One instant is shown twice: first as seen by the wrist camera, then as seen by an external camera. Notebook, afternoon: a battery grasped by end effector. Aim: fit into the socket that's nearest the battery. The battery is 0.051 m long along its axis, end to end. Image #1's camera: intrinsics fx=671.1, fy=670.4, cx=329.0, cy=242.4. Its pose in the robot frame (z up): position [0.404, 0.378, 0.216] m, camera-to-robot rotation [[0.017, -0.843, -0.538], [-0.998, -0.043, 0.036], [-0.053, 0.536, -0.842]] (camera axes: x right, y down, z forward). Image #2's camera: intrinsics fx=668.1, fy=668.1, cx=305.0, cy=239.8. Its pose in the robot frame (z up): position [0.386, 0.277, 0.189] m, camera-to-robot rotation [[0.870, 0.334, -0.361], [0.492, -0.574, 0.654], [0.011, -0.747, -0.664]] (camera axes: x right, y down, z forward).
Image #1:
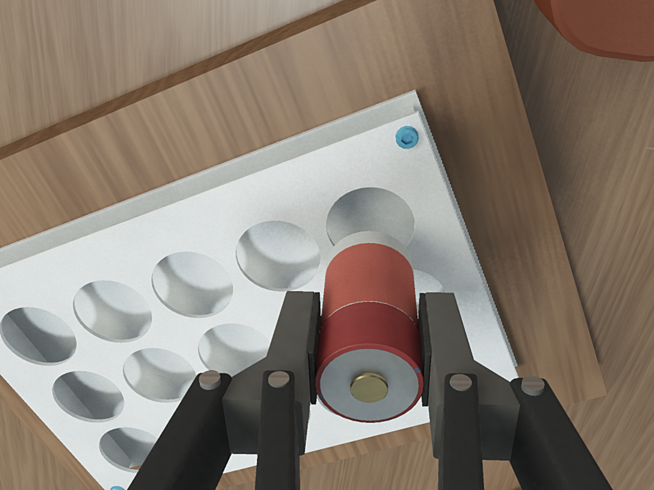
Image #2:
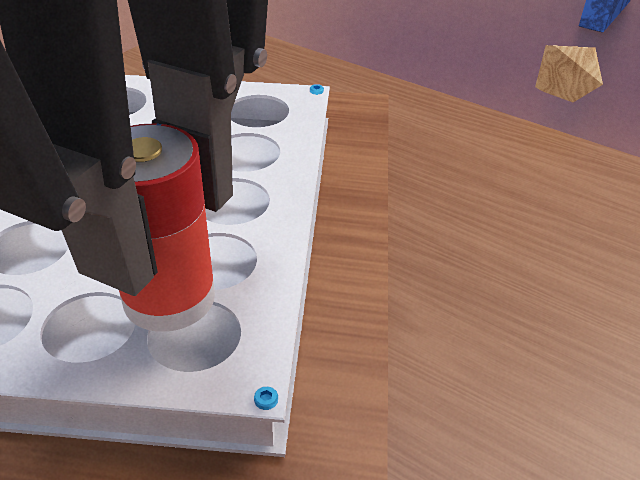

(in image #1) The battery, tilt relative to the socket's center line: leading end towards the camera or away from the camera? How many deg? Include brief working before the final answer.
If it were straight, the battery would be seen about 34° from end-on
It's seen about 34° from end-on
Its rear end leans 34 - 34 = 0°
Answer: 0 deg
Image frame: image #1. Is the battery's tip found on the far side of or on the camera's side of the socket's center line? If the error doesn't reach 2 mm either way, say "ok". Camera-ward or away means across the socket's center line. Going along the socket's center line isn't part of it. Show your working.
Image #1: leading end at (369, 267), socket at (370, 226)
Image #2: leading end at (169, 297), socket at (194, 334)
Let g be the gap along the axis, d the offset away from image #1's camera, and s the offset to the right in image #1
s ≈ -0.2 mm
In image #1 it looks 12.3 mm out along the axis: 0.52 g + 0.86 d = 12.3
In image #2 it looks -5.4 mm across the axis (right is positive): -0.76 d - 0.65 s = -5.4
Solving: g = 11.6 mm, d = 7.3 mm
Answer: Far side
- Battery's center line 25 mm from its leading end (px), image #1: (369, 319)
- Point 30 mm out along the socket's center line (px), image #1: (370, 283)
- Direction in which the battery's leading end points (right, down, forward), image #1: [0.05, -0.54, 0.84]
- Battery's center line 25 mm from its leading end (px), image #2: (157, 231)
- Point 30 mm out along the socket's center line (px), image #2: (183, 259)
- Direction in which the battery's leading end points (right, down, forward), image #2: [-0.01, 0.75, 0.66]
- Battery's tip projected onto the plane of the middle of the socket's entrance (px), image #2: (174, 324)
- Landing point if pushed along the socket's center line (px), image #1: (369, 246)
